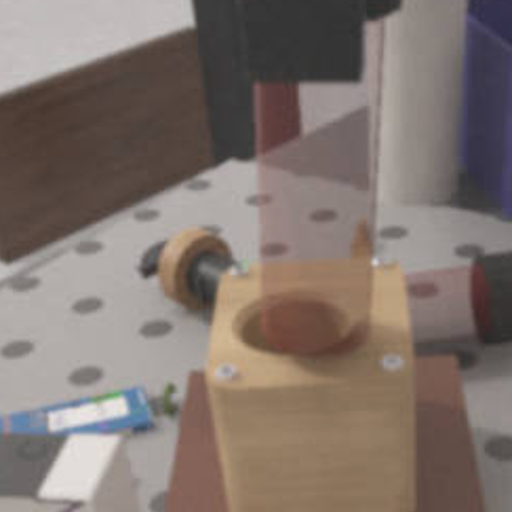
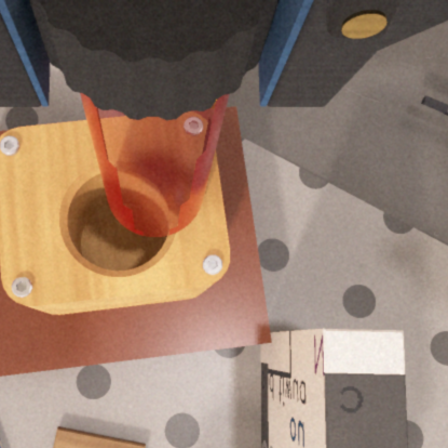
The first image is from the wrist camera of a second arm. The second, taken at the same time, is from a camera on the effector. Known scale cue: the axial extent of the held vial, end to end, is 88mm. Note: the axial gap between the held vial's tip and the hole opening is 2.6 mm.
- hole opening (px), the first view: (295,320)
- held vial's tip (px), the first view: (316,332)
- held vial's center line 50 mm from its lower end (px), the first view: (318,126)
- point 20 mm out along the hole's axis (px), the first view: (287,248)
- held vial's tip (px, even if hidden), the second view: (155,191)
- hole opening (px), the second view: (118,218)
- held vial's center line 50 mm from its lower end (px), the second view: (154,99)
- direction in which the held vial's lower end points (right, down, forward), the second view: [0.00, 0.22, 0.97]
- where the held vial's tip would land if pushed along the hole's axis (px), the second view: (155,193)
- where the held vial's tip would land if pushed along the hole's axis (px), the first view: (317,341)
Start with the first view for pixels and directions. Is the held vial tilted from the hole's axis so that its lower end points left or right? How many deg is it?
left, 5 degrees
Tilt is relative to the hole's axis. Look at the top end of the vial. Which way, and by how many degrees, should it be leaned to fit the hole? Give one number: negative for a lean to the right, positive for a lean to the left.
+5°
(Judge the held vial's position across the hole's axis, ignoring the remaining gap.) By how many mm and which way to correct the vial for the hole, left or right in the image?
5.1 mm left
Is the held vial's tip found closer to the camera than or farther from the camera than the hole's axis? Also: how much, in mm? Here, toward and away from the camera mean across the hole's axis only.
closer, 11.2 mm
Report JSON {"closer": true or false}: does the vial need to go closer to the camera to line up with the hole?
{"closer": false}
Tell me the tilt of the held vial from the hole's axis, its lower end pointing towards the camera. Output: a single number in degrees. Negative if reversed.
1
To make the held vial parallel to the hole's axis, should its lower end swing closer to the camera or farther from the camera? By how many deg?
farther, 1 degree
